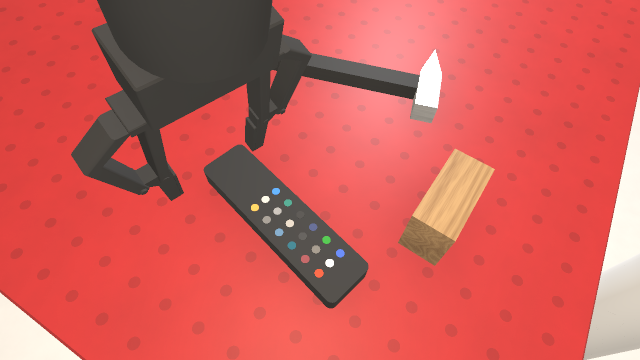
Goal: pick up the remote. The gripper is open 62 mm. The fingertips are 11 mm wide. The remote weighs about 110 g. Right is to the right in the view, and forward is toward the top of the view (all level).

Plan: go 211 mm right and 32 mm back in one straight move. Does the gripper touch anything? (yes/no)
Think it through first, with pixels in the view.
Path of the gripper's tip: [215, 166] to [489, 206]
Height above the table: 61 mm to 61 mm
Nothing is in the way.
Answer: no
